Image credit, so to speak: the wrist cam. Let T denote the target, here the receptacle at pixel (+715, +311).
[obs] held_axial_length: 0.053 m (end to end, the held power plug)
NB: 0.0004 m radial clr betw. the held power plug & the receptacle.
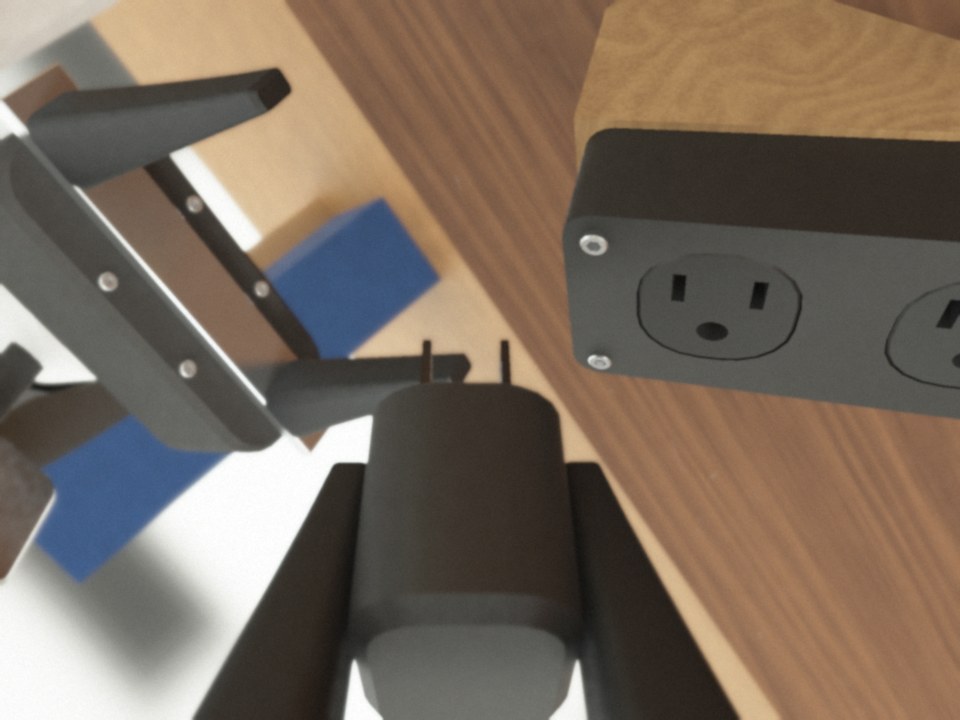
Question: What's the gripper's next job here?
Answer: Swing the held power plug's back end 15° left and 12° to the far side, pivoting on its tip. Twist it 8° counterclockwise, as seen from its back end. Shift the held power plug 38.8 mm right and 5.6 mm to the near side. Then slide it straight in.
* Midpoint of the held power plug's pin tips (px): (465, 372)
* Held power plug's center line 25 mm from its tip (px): (465, 494)
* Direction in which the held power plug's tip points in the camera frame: [0.00, -0.72, 0.70]
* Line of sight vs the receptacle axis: 52°
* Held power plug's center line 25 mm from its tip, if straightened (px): (423, 505)
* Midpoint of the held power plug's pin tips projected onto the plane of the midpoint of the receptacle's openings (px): (493, 285)
